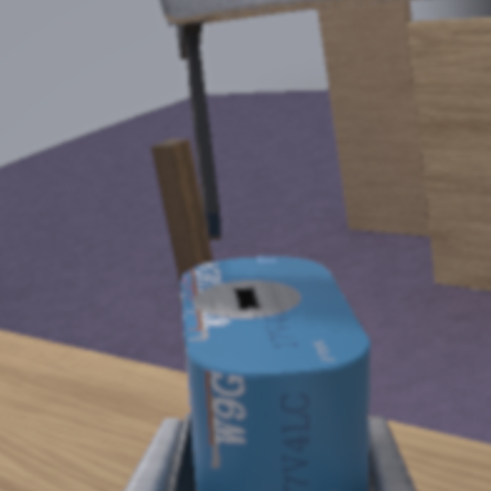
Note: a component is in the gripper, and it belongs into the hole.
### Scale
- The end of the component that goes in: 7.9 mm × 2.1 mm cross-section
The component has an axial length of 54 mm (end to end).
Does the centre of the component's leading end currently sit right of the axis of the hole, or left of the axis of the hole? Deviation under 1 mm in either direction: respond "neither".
left

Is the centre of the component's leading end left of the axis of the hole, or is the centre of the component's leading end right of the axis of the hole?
left

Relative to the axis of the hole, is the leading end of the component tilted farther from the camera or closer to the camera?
closer

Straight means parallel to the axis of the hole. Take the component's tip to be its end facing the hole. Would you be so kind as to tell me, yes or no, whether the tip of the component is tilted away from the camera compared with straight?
No

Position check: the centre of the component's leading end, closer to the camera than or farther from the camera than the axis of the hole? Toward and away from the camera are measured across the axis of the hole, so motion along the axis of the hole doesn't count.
farther

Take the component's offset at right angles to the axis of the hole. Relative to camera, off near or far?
Far

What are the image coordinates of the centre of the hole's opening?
[246, 298]

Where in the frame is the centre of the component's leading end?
[214, 238]

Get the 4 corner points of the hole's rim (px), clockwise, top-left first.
[233, 288], [253, 287], [260, 309], [239, 310]

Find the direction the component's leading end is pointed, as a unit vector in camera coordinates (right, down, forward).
[0.14, 0.99, -0.04]

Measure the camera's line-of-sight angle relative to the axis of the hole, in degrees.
70

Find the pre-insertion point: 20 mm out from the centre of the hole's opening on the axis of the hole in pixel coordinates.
[241, 144]

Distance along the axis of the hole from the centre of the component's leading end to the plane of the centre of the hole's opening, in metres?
0.001 m

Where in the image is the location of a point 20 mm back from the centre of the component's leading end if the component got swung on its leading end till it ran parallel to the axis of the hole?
[209, 109]

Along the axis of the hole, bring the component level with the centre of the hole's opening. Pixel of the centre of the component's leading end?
[215, 245]
